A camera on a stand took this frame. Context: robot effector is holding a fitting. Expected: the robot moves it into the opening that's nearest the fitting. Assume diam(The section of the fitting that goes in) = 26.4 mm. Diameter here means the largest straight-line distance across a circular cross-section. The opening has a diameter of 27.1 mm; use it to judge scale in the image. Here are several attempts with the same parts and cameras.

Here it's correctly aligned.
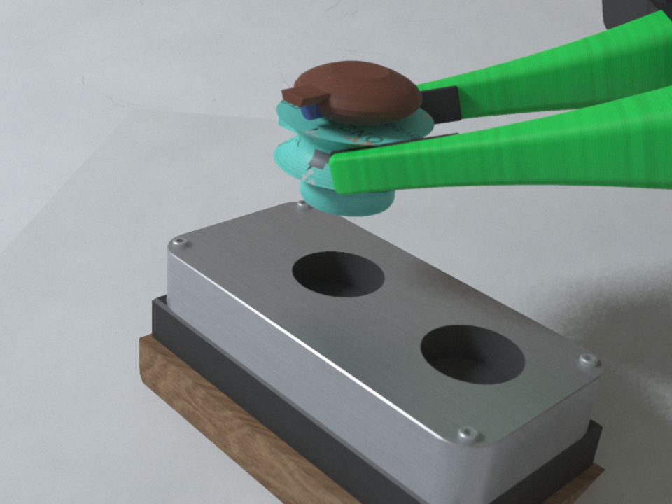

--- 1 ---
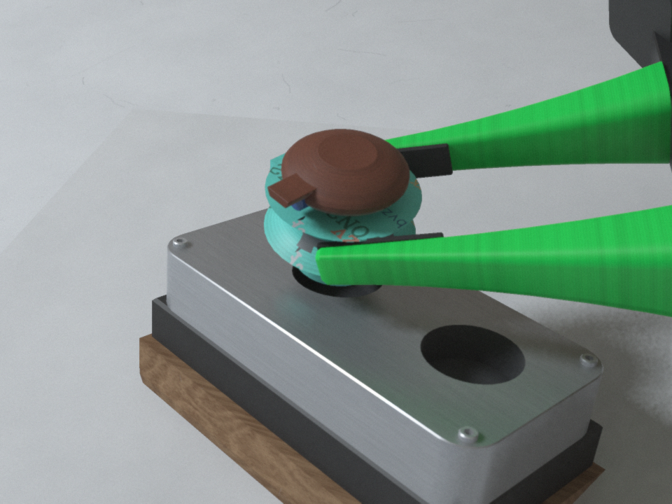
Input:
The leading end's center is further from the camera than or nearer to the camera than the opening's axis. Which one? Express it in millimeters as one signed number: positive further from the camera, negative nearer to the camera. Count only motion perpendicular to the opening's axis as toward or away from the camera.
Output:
-1.9
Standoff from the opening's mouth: 6.9 mm
